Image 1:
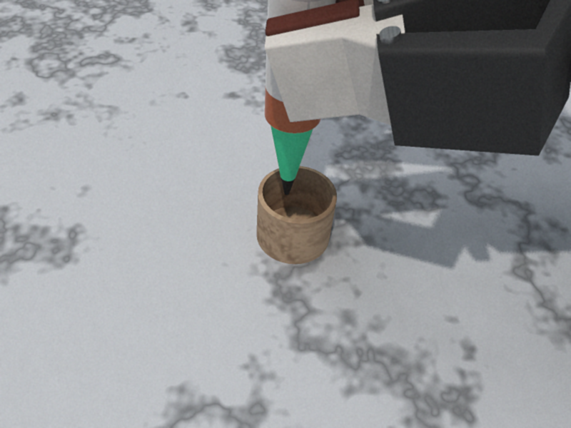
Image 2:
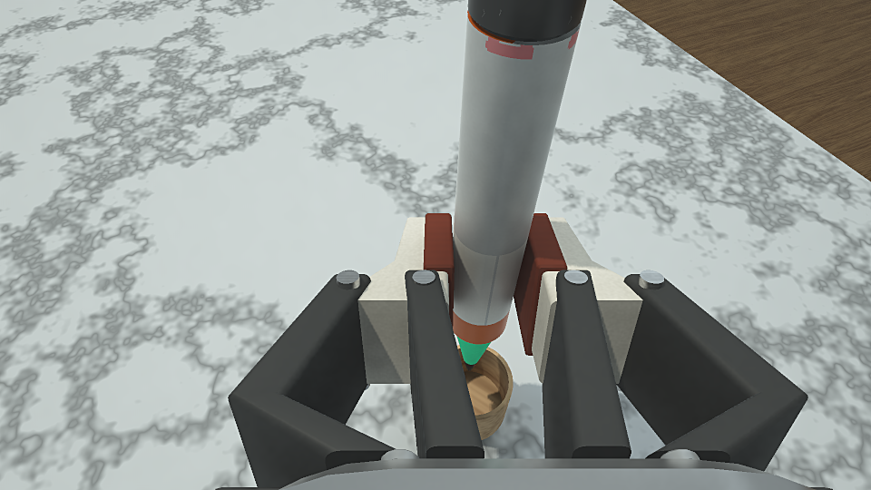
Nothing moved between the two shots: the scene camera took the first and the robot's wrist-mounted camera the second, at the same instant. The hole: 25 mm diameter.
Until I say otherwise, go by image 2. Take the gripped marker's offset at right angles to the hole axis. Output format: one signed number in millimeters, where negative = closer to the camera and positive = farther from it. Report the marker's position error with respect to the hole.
3.6
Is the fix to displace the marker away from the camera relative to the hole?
No
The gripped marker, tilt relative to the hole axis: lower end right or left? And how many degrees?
Left, 1°
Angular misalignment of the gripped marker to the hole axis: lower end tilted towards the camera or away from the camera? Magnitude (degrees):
Towards, 1°
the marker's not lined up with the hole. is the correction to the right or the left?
to the right
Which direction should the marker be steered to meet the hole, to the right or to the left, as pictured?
It should be steered to the right.
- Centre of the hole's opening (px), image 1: (297, 192)
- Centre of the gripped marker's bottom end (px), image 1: (286, 193)
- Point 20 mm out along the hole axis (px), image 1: (302, 150)
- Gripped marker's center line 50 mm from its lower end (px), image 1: (296, 73)
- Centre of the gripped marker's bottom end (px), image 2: (469, 368)
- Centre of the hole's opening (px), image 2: (472, 379)
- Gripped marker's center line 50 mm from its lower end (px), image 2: (481, 289)
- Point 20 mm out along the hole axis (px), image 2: (476, 353)
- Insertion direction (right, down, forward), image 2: [0.00, 0.62, 0.79]
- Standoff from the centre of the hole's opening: 0.2 mm
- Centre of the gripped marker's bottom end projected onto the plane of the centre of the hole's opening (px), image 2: (469, 368)
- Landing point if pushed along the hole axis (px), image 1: (286, 193)
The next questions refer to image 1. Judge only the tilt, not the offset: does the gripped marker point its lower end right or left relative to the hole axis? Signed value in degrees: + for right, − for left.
1
